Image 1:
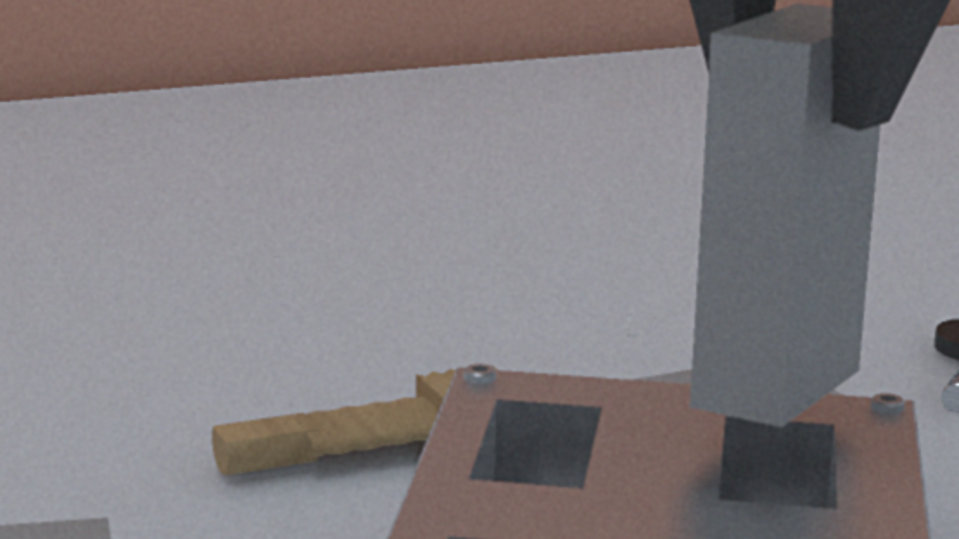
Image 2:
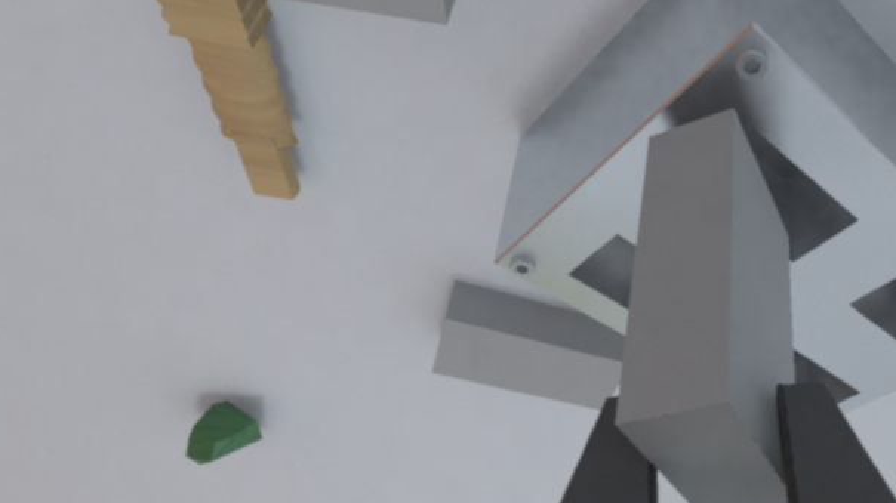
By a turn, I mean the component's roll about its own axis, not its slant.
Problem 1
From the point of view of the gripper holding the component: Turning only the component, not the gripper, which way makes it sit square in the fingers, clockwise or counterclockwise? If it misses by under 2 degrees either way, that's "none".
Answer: clockwise
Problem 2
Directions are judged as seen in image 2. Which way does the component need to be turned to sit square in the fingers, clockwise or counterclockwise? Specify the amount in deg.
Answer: 19 degrees clockwise
